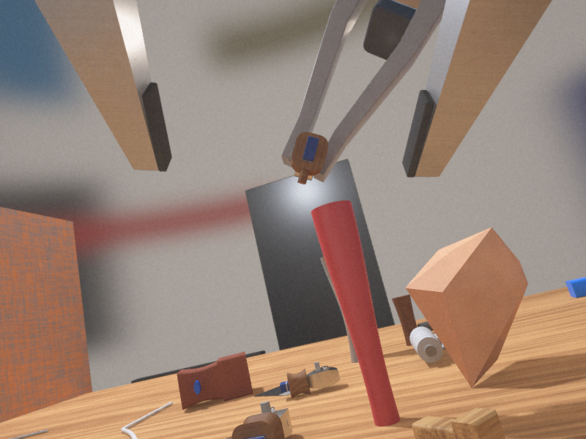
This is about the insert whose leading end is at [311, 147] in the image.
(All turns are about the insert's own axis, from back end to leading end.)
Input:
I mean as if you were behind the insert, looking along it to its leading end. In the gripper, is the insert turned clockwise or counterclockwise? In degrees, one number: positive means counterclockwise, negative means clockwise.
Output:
-13
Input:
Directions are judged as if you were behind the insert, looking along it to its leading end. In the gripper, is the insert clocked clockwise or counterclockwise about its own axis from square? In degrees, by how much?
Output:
13° clockwise
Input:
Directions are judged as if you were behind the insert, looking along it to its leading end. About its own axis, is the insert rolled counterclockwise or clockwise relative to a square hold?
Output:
Clockwise
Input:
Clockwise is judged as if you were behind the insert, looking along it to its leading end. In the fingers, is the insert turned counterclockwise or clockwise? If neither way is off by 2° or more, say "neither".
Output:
Clockwise
